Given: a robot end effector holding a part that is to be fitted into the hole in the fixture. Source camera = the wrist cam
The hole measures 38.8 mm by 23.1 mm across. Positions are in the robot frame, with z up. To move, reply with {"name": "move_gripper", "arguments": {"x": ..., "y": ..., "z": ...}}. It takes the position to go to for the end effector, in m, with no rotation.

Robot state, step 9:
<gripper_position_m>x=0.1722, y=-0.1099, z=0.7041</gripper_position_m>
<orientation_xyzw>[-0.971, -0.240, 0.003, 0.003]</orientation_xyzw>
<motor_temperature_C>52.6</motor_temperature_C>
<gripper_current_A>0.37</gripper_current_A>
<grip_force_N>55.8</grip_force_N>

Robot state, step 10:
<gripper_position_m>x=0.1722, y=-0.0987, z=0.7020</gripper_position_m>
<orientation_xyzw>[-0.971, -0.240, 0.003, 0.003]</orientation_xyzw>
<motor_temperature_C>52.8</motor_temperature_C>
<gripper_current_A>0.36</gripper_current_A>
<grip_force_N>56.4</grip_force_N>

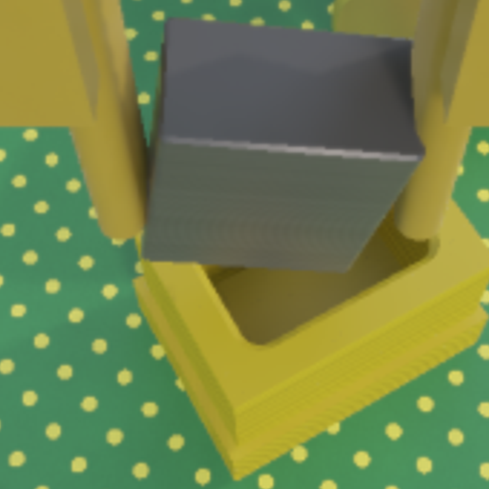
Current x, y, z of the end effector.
x=0.1722, y=-0.0987, z=0.7020
